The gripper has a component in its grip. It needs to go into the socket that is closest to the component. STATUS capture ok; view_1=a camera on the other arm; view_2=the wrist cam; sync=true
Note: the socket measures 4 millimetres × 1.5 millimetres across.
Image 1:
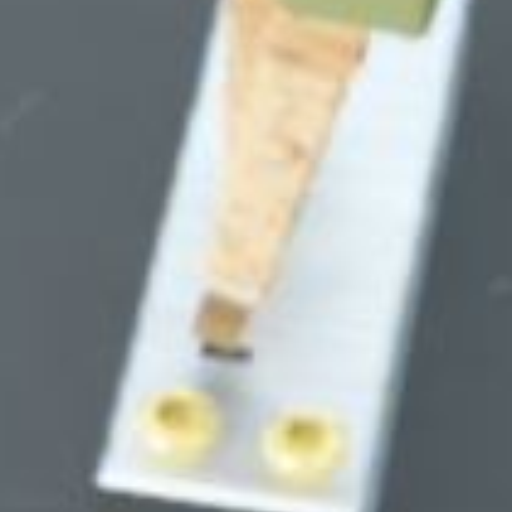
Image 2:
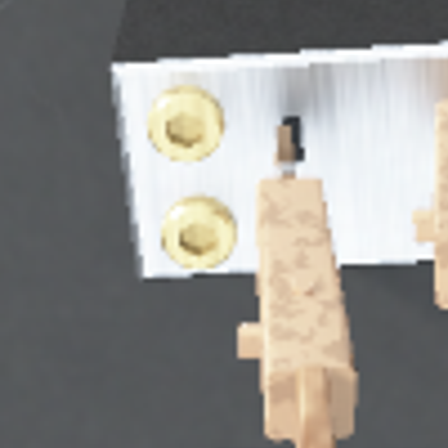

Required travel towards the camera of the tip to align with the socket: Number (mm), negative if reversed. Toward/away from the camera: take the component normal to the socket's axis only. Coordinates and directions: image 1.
-1
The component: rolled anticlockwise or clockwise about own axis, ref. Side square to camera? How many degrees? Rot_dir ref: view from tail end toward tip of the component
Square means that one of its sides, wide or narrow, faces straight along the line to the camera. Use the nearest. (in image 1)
Can't tell exactly from this view: probably between 16.0° clockwise and 15.0° anticlockwise. I'd look again from closer, or from another side.
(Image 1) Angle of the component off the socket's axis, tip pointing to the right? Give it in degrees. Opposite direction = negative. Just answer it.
-10.9
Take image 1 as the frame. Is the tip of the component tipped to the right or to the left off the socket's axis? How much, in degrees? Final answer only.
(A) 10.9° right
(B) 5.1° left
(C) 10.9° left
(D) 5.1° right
C
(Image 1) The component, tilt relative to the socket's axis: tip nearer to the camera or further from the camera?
nearer
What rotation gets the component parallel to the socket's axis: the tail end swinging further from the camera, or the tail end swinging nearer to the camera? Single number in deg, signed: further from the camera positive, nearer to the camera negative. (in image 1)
-3.9
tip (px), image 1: (214, 338)
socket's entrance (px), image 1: (226, 352)
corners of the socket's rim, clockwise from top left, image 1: (201, 340), (254, 349), (250, 364), (198, 355)
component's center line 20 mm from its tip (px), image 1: (280, 146)
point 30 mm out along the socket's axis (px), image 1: (245, 68)
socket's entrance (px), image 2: (293, 140)
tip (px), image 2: (282, 143)
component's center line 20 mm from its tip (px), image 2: (300, 311)
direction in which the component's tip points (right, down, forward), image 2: [-0.09, -0.57, 0.81]
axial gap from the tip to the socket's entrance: 2 mm
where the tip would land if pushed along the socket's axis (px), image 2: (283, 130)
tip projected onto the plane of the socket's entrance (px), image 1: (213, 357)
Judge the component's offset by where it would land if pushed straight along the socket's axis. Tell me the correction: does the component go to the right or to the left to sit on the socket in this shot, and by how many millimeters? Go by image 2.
To the right, 1 millimeter
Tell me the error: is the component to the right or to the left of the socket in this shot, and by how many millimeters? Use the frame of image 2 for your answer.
To the left, 1 millimeter
